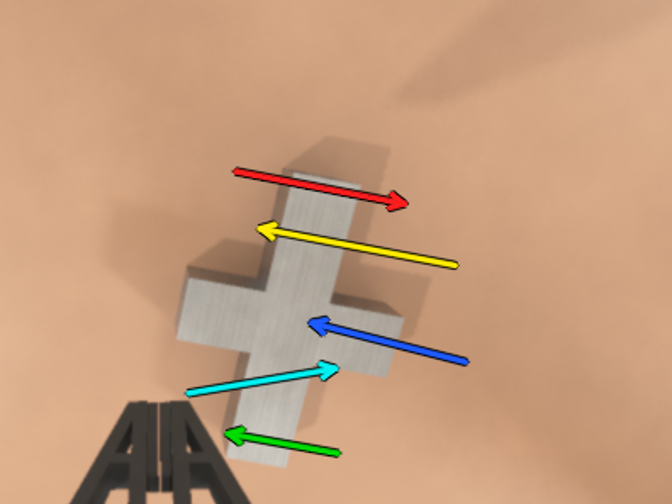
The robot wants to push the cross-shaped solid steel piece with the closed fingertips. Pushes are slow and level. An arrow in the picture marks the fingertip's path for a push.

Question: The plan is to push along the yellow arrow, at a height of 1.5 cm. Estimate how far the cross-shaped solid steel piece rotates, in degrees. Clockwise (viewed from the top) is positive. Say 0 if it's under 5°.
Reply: -35
